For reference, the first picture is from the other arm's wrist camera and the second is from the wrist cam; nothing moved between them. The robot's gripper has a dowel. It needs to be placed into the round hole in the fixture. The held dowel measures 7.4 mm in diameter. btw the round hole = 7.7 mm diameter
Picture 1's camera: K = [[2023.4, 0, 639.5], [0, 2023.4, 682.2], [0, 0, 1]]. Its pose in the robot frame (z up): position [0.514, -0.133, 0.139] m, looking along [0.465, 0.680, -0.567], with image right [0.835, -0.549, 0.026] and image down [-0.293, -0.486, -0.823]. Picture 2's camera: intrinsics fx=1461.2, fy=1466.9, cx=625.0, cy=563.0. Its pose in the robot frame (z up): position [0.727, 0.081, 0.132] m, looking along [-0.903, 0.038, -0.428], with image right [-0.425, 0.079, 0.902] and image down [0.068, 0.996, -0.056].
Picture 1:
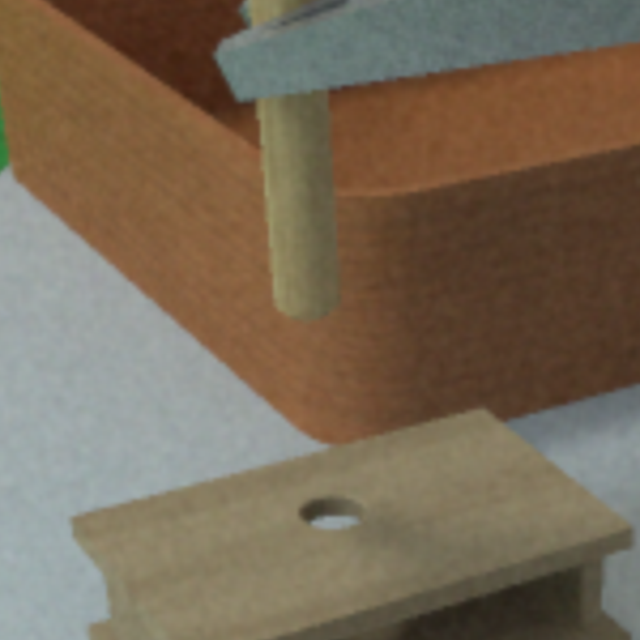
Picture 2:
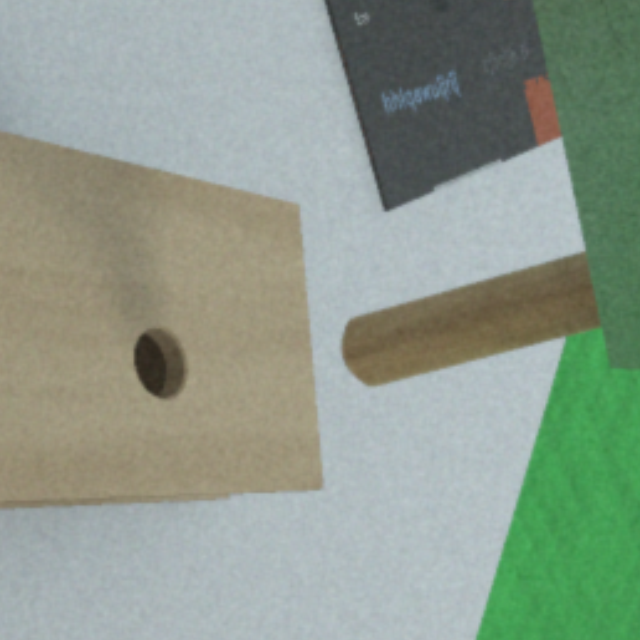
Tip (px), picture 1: (308, 310)
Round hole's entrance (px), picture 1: (334, 510)
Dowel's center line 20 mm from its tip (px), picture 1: (296, 146)
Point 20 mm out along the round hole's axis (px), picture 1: (323, 357)
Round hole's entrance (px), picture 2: (161, 362)
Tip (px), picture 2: (354, 355)
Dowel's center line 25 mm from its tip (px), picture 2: (571, 295)
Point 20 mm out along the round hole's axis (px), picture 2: (308, 340)
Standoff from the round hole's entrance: 25.2 mm
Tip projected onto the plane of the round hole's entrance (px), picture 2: (166, 381)
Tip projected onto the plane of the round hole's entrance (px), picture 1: (322, 504)
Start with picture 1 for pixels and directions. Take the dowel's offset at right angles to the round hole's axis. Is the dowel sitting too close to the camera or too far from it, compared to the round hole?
Too far
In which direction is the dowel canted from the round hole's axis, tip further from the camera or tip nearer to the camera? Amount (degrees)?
Further, 7.3°
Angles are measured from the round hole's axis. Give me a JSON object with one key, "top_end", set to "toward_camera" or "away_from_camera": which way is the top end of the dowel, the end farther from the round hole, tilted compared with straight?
{"top_end": "toward_camera"}
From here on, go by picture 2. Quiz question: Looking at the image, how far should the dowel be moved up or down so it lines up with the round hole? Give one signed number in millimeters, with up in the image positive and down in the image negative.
+2.1 mm
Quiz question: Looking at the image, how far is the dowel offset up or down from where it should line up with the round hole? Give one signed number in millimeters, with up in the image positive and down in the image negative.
-2.1 mm
